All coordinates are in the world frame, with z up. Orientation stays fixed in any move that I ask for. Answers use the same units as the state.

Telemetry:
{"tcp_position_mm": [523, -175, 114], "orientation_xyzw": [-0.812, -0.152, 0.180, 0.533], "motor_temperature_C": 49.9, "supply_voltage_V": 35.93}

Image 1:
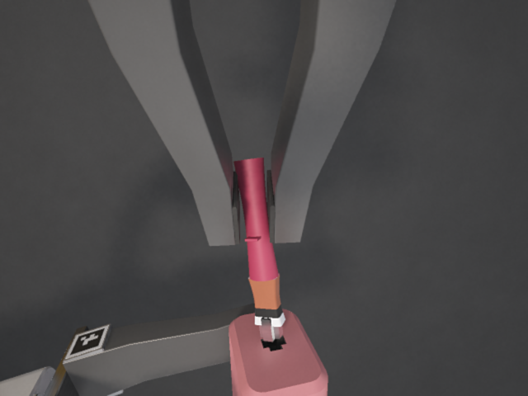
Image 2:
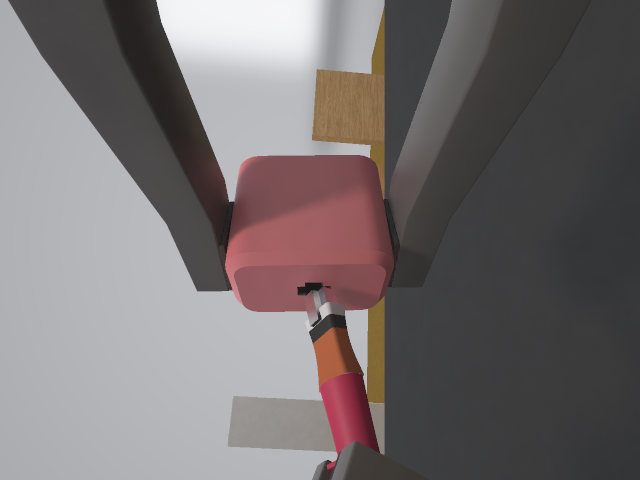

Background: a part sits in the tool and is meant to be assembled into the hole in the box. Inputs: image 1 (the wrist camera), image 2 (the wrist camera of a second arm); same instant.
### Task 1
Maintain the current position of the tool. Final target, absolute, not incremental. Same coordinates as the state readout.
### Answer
[523, -175, 114]
